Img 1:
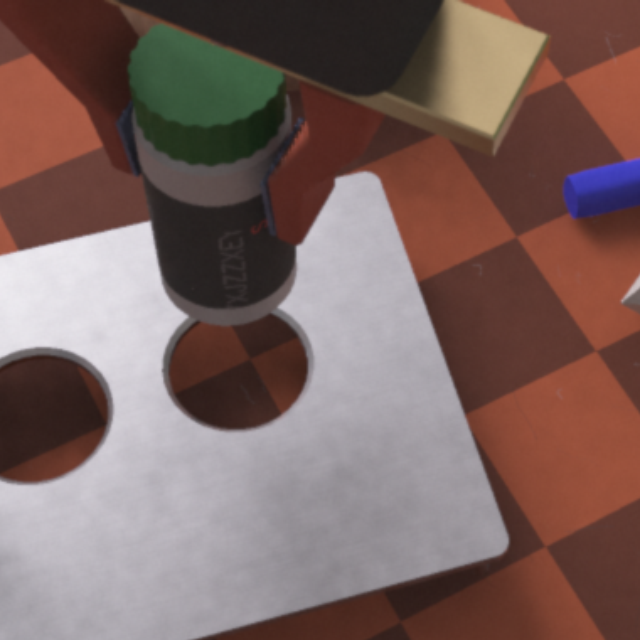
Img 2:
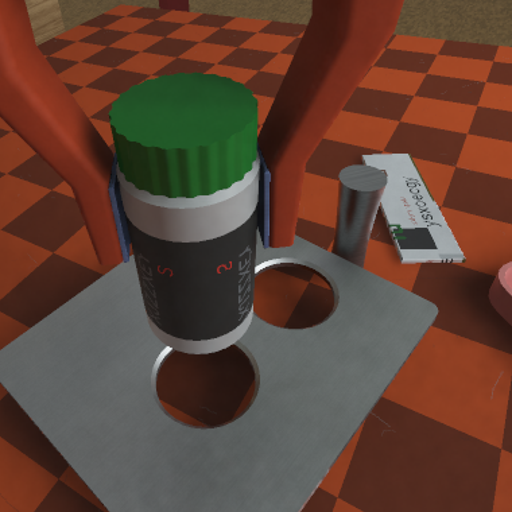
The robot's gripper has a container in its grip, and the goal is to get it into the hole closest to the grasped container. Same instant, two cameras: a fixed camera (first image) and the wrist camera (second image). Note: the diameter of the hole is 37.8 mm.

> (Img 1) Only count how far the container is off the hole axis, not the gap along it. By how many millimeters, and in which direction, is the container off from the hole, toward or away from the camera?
2.5 mm away from the camera
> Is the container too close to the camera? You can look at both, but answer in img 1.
No.
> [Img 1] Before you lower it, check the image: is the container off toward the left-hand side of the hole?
No
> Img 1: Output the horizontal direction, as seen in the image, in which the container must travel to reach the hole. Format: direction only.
left
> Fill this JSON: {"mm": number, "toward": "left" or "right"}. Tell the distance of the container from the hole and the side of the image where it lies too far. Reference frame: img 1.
{"mm": 1.2, "toward": "right"}
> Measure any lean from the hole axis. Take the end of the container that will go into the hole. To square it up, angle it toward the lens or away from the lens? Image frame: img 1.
Away from the lens
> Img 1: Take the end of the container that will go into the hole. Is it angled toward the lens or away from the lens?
Toward the lens
